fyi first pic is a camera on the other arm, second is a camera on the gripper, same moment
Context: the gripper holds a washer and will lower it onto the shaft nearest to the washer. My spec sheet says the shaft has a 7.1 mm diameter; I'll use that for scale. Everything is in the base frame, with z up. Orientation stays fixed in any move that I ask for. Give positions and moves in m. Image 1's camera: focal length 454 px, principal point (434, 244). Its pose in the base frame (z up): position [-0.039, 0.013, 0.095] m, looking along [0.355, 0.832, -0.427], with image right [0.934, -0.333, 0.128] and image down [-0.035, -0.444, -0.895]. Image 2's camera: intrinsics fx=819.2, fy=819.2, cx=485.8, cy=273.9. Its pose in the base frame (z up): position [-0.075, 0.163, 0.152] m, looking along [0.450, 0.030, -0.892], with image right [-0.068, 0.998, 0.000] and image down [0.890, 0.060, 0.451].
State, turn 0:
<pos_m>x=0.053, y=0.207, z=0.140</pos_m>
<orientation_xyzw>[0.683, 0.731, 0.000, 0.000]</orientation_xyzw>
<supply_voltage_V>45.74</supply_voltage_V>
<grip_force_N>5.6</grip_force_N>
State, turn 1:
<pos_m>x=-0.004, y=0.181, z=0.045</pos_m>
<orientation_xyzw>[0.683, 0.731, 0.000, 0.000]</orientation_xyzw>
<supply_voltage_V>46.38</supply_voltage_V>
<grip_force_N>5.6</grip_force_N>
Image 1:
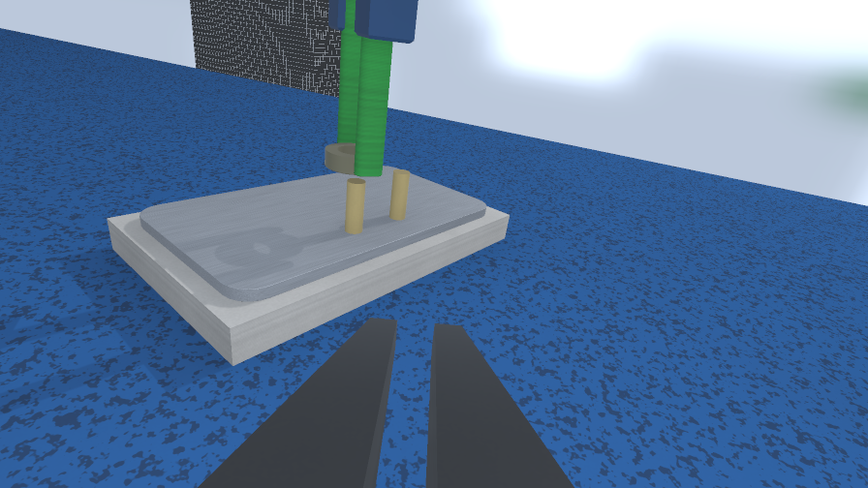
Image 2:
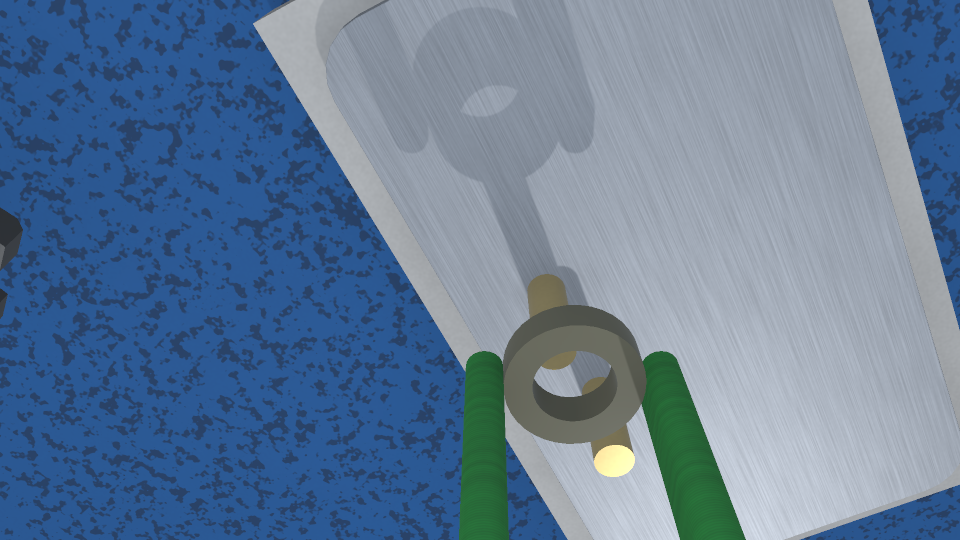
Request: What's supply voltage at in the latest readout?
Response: 46.38 V

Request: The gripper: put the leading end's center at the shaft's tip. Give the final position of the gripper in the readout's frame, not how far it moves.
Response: x=-0.003, y=0.179, z=0.040
